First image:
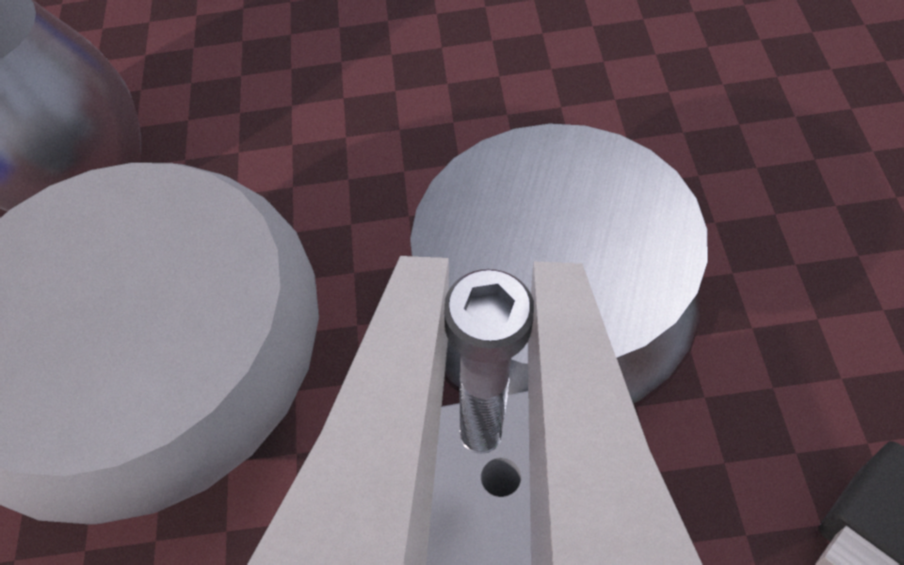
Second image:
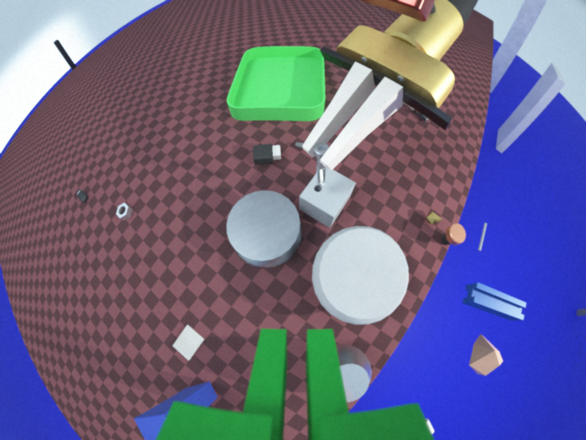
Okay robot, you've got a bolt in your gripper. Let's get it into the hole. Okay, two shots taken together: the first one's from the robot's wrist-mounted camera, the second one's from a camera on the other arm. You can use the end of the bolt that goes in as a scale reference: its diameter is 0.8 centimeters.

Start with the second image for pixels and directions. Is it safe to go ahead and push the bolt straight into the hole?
No. Swing the bolt's top 3° right and 3° to the near side, pivoting on its leading end. Move the bolt 2 mm left and 3 mm to the far side. Then slide it straight in.
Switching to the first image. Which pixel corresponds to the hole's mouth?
[500, 477]
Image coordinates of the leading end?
[480, 434]
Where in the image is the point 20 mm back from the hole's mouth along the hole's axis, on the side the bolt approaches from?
[497, 441]
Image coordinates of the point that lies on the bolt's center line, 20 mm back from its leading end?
[483, 390]
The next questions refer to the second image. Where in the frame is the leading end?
[320, 182]
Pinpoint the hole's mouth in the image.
[317, 188]
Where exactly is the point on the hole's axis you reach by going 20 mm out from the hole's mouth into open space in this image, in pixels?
[319, 178]
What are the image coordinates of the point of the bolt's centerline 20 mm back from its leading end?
[321, 169]
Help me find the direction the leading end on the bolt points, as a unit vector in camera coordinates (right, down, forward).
[0.07, 0.40, 0.91]
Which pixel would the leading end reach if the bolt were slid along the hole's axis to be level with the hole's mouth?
[318, 191]
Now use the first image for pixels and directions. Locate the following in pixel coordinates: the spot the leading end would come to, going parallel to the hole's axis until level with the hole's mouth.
[485, 468]
